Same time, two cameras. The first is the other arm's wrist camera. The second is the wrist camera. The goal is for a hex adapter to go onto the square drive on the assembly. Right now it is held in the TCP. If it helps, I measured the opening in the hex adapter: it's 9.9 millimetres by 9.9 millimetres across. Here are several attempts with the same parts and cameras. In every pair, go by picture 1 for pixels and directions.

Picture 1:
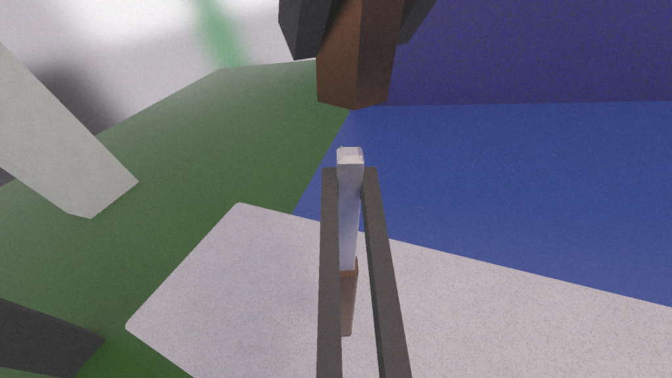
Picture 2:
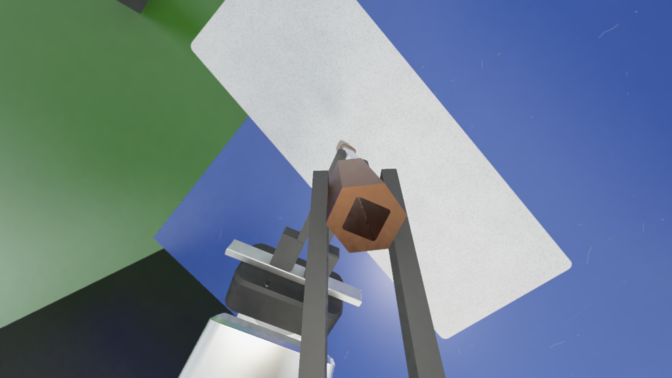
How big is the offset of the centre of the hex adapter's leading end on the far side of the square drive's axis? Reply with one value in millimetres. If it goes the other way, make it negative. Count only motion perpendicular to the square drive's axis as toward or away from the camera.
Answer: -3.6

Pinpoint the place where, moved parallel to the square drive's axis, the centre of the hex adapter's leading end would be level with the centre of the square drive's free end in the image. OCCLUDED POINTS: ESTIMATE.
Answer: (348, 157)

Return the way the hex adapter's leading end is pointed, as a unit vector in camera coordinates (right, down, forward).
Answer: [-0.02, 0.72, 0.69]

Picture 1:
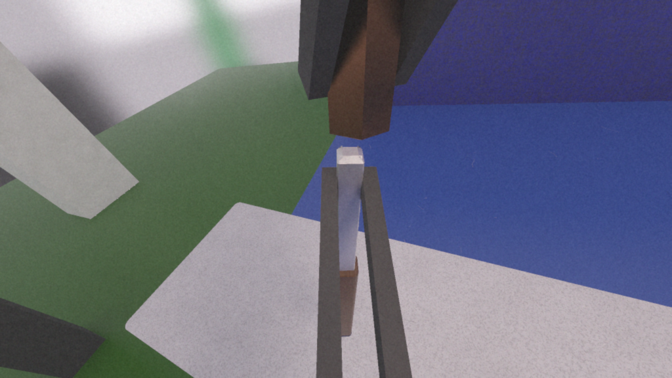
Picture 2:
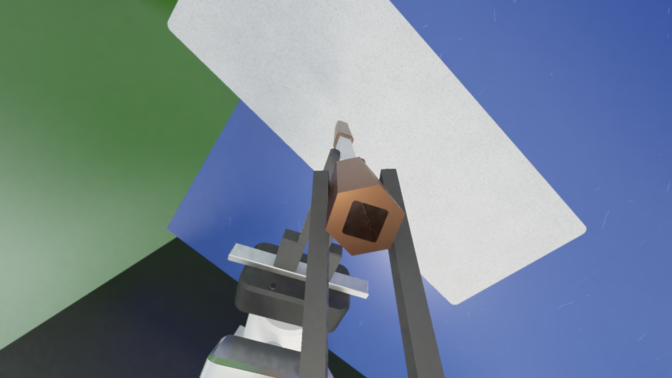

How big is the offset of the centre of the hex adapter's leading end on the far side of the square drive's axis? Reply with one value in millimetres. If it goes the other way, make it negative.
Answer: 0.2

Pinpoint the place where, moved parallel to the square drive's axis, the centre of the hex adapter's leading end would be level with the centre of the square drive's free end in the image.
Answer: (355, 151)

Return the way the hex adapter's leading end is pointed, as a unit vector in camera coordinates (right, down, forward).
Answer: [0.03, 0.79, 0.61]

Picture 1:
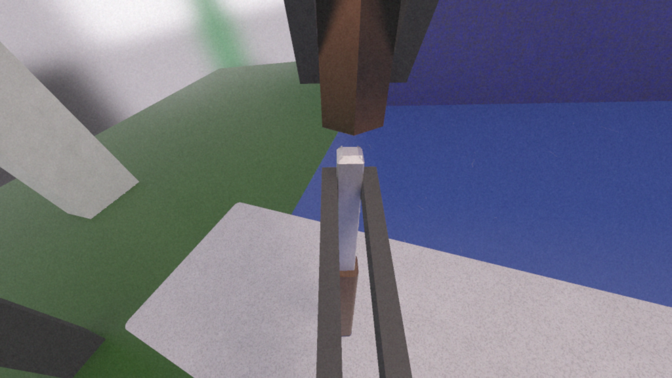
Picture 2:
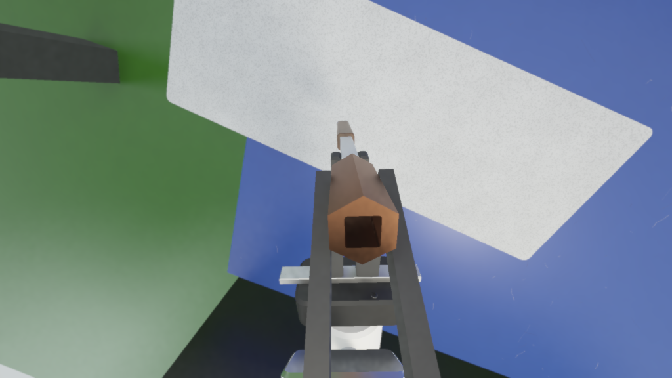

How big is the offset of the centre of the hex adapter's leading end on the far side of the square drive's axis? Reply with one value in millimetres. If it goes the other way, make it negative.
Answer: 0.0

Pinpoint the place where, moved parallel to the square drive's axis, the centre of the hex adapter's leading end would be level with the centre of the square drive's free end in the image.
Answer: (350, 151)

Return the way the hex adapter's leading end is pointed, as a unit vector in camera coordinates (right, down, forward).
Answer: [0.01, 0.74, 0.68]

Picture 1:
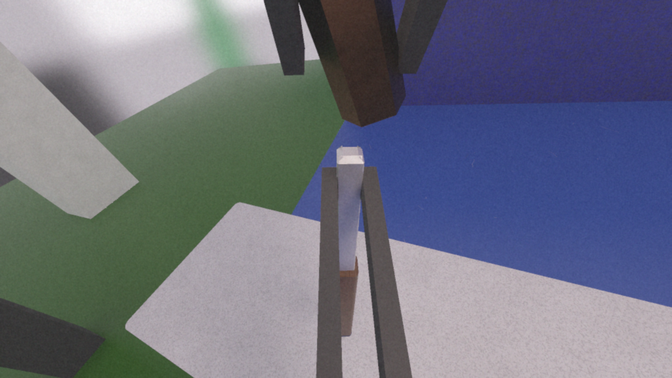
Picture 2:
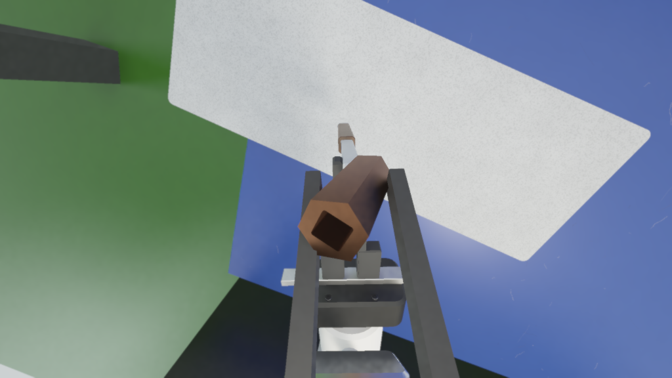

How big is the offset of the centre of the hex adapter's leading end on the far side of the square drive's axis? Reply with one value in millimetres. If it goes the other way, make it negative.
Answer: 4.3

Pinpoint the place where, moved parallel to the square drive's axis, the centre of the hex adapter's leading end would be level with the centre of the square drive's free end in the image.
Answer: (369, 145)

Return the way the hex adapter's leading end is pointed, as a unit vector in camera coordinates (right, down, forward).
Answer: [0.34, 0.67, 0.66]
